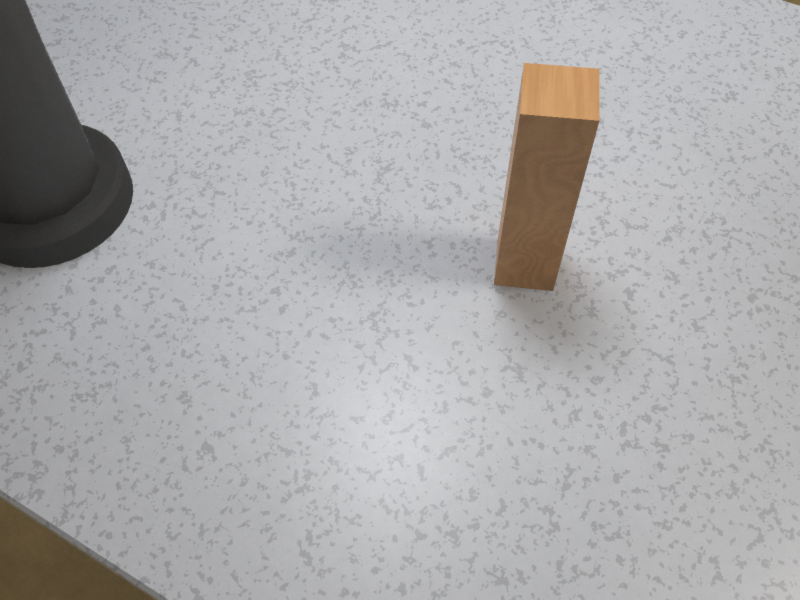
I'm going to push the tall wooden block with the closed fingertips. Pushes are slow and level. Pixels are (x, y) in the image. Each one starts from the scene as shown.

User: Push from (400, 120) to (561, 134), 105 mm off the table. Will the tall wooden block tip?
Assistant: Yes.

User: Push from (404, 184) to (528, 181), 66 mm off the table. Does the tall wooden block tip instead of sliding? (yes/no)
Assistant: yes
